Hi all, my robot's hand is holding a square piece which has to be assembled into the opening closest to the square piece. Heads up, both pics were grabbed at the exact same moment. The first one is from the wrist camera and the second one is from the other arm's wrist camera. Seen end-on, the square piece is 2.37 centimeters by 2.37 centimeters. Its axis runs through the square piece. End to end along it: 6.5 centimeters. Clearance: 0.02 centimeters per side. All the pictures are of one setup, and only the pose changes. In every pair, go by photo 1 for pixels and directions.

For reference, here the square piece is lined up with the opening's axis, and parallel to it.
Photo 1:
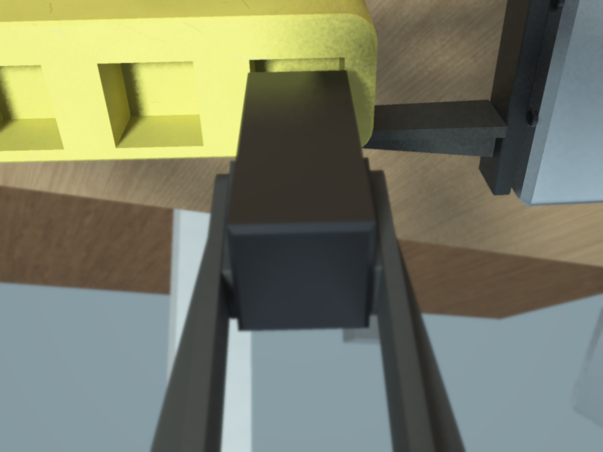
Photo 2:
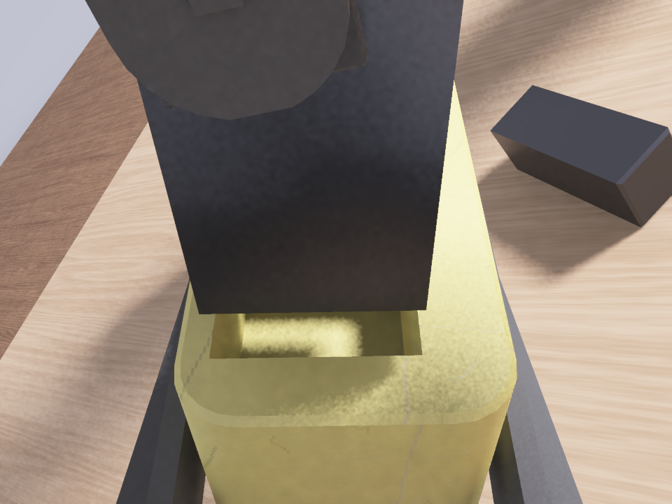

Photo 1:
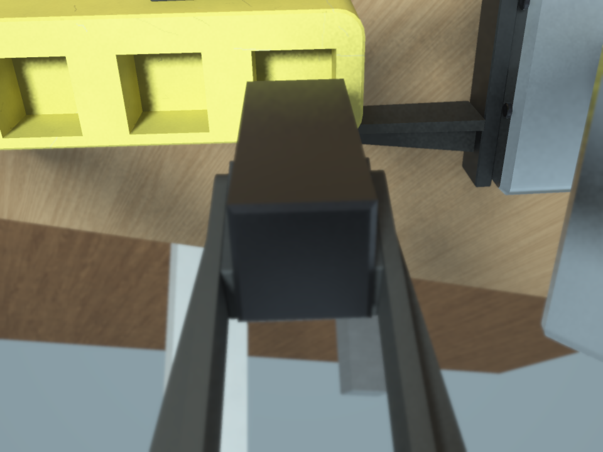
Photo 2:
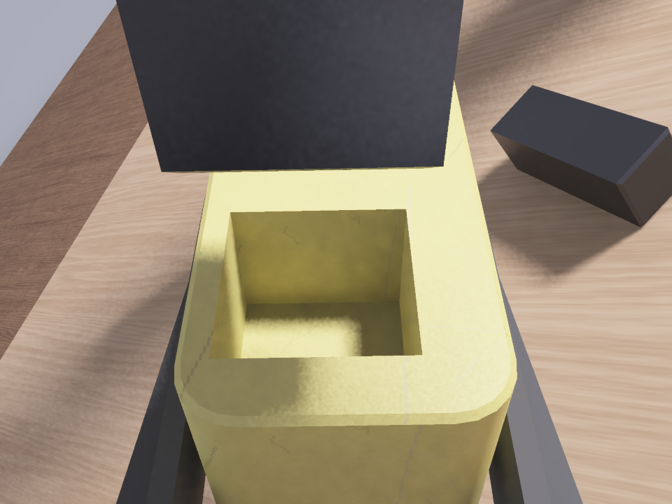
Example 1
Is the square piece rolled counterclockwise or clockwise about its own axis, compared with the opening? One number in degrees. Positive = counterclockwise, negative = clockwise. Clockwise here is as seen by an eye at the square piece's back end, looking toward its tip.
0
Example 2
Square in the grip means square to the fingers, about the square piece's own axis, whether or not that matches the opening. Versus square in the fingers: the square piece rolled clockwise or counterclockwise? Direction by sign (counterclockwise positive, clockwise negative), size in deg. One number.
0
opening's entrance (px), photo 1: (294, 91)
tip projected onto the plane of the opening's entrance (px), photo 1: (294, 91)

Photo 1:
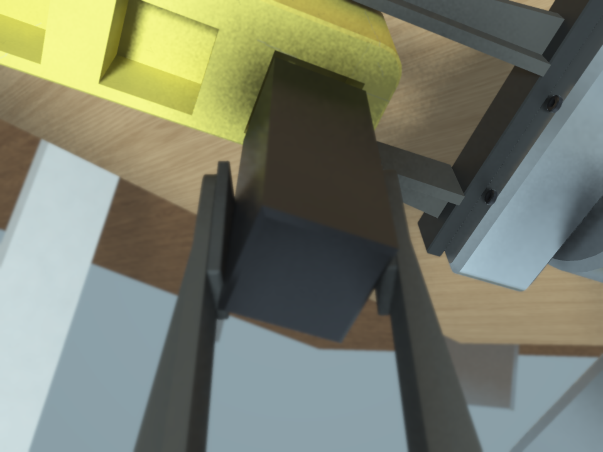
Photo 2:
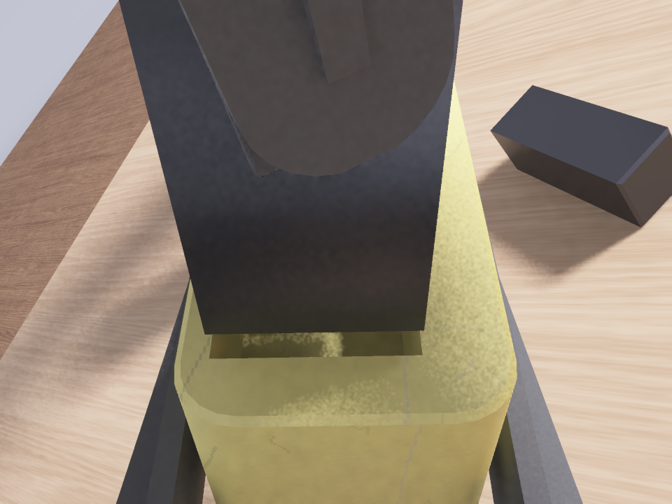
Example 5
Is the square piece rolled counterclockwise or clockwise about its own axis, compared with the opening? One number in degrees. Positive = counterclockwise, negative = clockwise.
0
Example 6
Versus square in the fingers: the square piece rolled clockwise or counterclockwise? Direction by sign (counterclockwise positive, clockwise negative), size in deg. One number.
-23
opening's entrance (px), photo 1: (302, 108)
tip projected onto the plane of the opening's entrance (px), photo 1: (302, 108)

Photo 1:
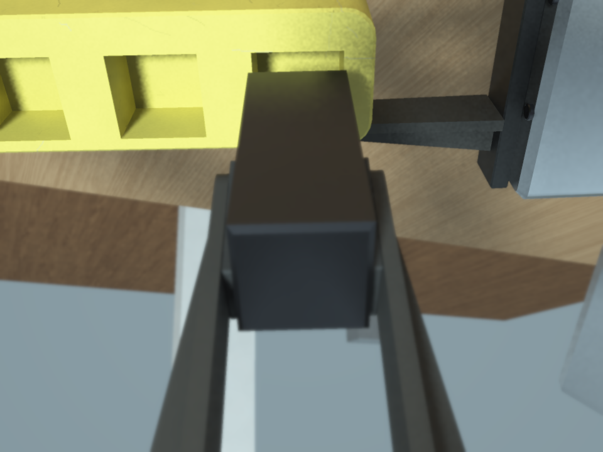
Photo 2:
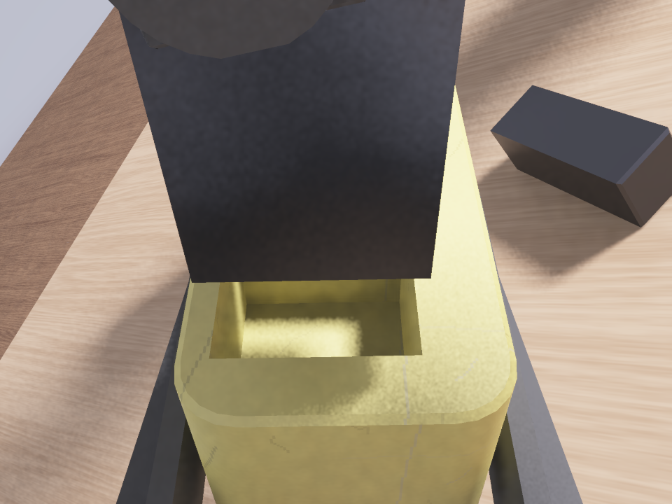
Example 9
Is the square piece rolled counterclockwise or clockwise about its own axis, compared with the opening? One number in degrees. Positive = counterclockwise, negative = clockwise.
0
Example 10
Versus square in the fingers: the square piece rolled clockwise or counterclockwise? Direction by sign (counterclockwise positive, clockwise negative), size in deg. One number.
0
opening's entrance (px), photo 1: (298, 95)
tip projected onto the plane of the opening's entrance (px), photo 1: (298, 94)

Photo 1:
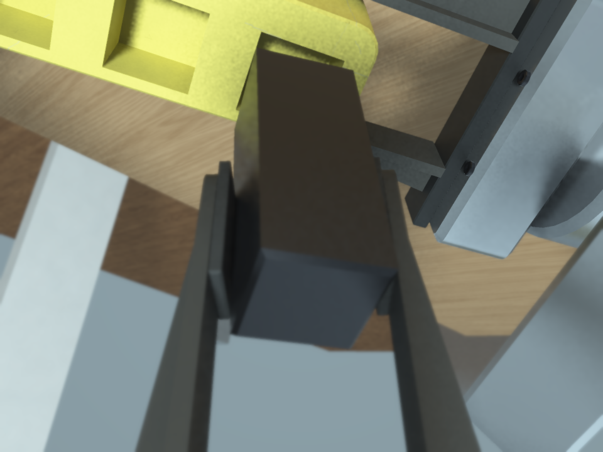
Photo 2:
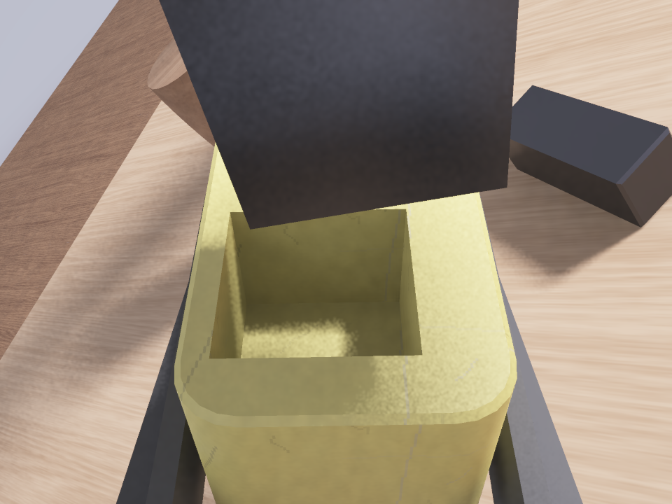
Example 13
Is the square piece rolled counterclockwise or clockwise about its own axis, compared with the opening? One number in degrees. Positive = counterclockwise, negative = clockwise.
4
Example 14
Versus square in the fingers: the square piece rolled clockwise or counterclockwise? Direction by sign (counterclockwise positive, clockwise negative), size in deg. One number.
-18
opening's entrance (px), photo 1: (288, 86)
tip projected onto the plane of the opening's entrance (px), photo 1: (291, 65)
